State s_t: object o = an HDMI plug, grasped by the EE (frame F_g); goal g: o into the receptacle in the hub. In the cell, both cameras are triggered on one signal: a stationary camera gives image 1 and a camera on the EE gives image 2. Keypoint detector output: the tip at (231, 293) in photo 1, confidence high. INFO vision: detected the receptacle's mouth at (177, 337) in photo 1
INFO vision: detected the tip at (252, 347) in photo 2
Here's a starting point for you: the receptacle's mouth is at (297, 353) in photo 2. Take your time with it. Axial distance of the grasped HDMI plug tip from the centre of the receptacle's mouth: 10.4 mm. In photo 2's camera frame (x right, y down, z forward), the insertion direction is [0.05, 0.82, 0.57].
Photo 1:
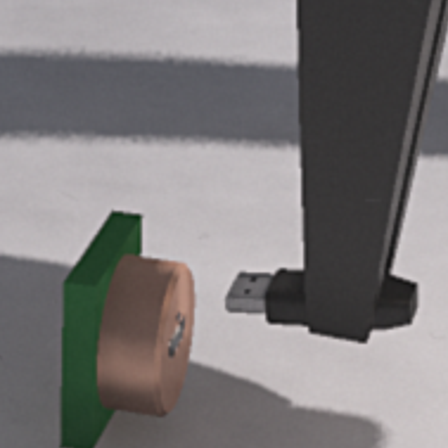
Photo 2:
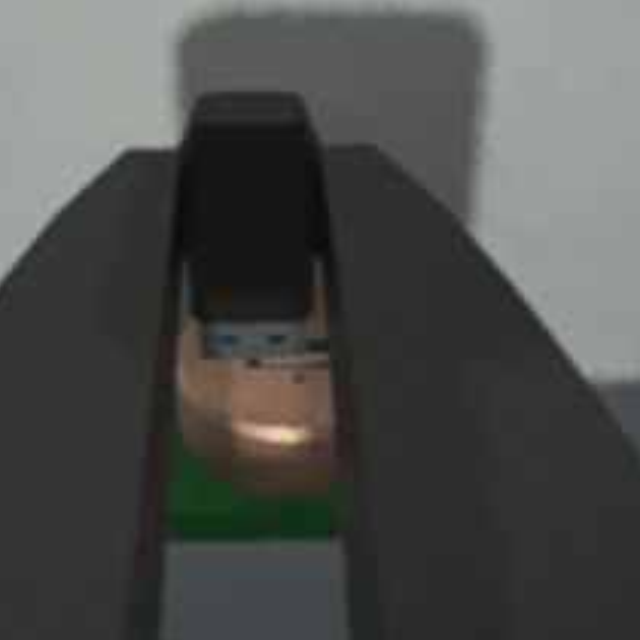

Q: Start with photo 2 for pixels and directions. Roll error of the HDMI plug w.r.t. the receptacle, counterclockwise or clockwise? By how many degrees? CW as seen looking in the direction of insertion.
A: 0 degrees
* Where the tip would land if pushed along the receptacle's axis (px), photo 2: (252, 400)
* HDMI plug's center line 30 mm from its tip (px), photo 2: (250, 176)
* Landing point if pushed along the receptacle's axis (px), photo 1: (185, 287)

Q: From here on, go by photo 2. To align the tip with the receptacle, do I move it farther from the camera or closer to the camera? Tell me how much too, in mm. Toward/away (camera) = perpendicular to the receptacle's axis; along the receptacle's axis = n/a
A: Farther, 9.6 mm

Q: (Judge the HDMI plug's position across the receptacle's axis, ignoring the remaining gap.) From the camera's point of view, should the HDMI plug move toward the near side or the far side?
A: Toward the far side.

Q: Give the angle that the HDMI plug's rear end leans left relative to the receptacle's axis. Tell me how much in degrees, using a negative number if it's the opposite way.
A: 0

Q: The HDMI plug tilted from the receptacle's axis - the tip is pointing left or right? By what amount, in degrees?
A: 0 degrees

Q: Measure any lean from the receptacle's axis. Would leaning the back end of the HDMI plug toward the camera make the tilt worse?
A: Yes

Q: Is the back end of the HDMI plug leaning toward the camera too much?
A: Yes
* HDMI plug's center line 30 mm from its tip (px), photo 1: (368, 301)
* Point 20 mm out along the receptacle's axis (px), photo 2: (300, 247)

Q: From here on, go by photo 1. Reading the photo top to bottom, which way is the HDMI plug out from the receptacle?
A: Toward the top
